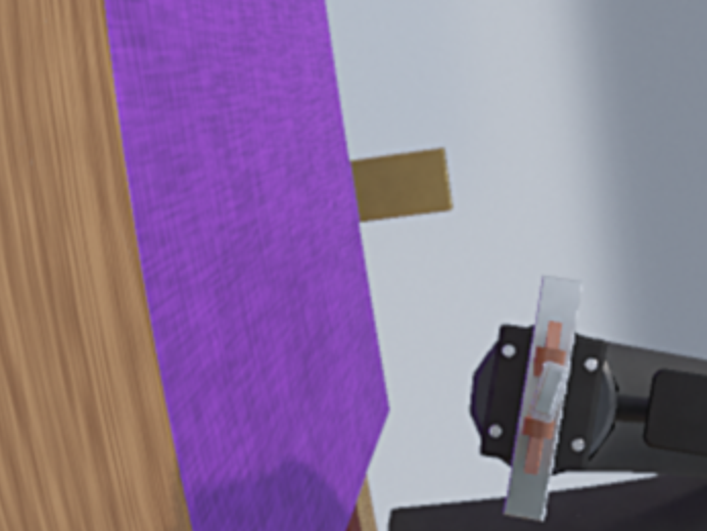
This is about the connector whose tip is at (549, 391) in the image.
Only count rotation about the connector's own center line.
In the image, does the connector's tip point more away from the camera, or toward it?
toward

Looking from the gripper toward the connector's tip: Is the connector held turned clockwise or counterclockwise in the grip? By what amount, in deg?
10° counterclockwise
